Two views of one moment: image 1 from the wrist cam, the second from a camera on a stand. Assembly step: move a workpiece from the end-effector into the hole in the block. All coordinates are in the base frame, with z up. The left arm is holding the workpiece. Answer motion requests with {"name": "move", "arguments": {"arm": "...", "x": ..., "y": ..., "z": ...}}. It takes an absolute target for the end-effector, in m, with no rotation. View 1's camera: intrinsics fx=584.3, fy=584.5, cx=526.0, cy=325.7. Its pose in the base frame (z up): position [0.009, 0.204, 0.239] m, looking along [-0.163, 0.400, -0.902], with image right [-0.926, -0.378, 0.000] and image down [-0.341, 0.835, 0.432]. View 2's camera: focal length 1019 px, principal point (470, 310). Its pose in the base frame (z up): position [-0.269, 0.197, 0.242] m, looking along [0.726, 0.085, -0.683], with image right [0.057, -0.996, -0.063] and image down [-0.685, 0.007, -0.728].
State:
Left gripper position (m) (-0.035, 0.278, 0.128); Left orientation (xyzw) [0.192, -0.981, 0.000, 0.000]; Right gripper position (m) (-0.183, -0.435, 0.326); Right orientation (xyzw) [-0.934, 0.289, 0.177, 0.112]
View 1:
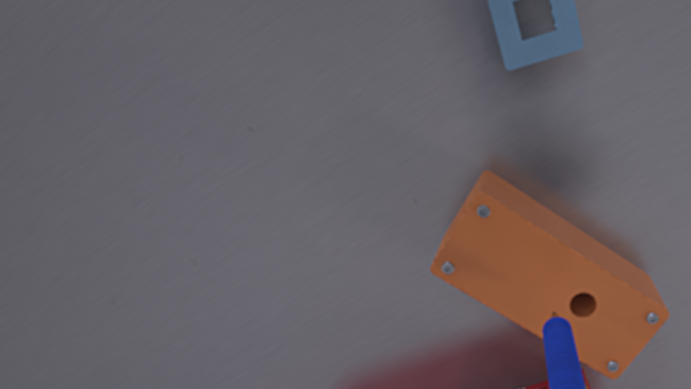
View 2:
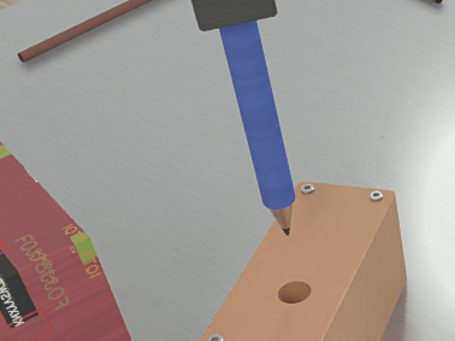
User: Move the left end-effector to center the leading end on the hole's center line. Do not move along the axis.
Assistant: {"name": "move", "arguments": {"arm": "left", "x": -0.047, "y": 0.276, "z": 0.128}}

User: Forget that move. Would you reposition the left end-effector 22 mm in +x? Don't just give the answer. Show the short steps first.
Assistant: Now at (-0.035, 0.278, 0.128)
Move by (0.022, 0.000, 0.000)
x: -0.035 + 0.022 = -0.013
y: 0.278 + 0.000 = 0.278
z: 0.128 + 0.000 = 0.128
So: {"name": "move", "arguments": {"arm": "left", "x": -0.013, "y": 0.278, "z": 0.128}}
